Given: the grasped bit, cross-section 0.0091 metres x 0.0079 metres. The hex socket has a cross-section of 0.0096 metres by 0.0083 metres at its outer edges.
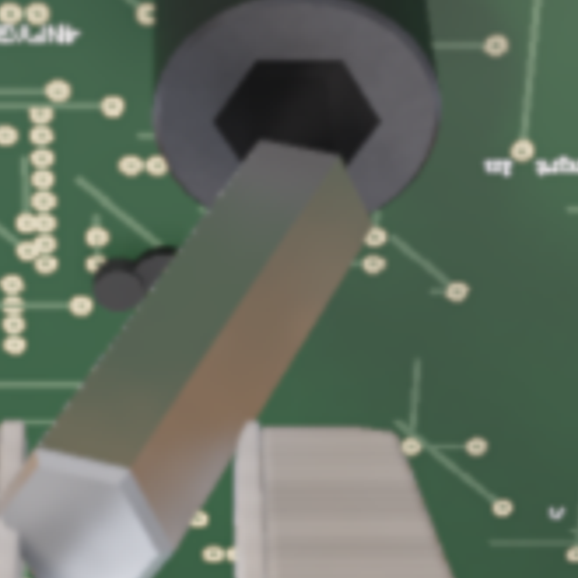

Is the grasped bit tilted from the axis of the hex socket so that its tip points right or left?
right
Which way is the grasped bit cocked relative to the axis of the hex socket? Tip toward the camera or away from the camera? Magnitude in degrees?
away, 8 degrees
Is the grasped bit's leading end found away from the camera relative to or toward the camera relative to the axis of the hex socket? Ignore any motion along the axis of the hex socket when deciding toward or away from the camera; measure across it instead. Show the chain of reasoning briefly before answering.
Tip at [299, 205], hex socket at [296, 121]
Gap along the axis ≈ 5.0 mm
Pushed straight in, it lands at [295, 154]
Its miss has a component of 32.5 px away from the camera
Scale that way ≈ 14.51 px/mm
Offset = 32.5 / 14.51 = 2.2 mm
So: away
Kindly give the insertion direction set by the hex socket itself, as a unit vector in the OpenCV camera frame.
[0.00, -0.62, 0.78]
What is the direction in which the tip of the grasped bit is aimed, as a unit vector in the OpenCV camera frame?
[0.35, -0.50, 0.79]
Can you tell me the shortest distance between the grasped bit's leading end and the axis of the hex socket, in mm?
2.2 mm
